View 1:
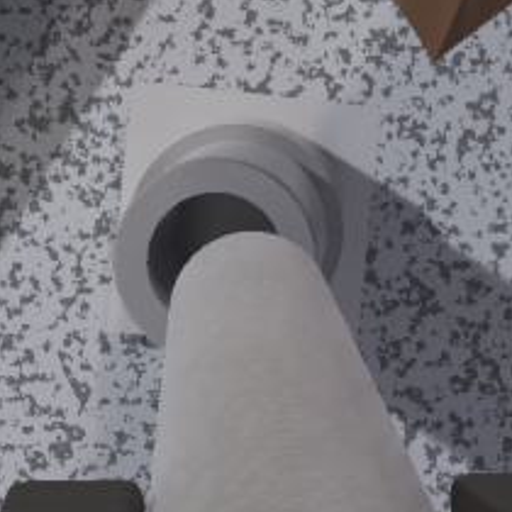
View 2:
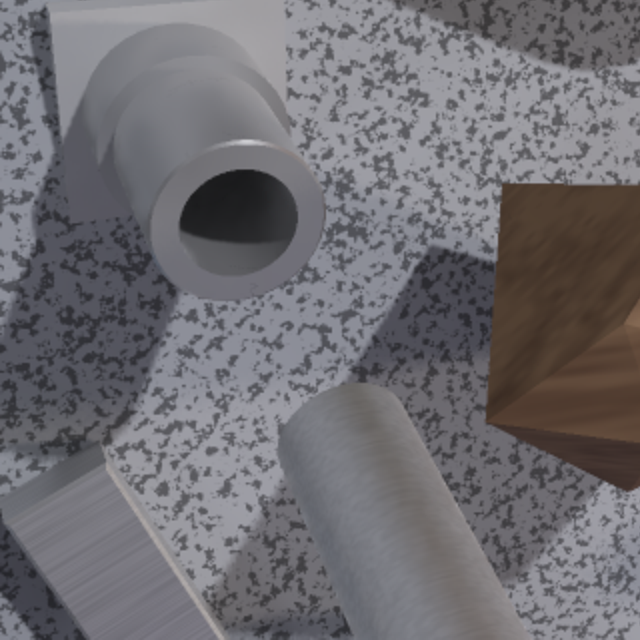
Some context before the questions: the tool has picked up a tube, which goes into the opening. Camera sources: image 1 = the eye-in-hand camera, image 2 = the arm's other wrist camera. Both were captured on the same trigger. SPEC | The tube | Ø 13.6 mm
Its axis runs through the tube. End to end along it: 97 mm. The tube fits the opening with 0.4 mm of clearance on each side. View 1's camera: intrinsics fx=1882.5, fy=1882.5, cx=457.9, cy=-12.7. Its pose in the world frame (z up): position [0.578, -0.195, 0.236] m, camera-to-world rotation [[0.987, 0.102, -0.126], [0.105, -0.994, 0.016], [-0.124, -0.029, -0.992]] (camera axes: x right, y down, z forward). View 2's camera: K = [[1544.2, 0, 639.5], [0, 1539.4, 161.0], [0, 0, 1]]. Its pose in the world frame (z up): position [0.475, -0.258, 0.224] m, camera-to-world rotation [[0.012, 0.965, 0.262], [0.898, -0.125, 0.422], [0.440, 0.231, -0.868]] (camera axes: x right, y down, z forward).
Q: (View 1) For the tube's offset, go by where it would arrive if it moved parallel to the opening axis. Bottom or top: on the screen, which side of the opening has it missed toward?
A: top
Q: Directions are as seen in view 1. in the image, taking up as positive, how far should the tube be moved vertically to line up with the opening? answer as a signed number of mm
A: -0.8 mm
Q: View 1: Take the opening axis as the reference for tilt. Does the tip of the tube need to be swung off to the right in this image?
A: Yes.
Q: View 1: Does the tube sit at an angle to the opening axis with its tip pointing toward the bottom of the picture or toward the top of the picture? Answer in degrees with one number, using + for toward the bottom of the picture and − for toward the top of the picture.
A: 0
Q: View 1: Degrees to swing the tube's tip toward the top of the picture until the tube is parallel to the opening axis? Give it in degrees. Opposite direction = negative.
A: 0
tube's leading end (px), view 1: (250, 312)
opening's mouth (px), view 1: (215, 260)
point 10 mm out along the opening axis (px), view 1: (206, 273)
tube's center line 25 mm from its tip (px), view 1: (259, 365)
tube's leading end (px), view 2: (343, 437)
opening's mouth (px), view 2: (239, 223)
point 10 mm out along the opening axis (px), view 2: (258, 259)
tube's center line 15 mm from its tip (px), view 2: (389, 532)
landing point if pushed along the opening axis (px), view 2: (254, 269)
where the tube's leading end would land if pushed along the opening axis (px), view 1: (278, 252)
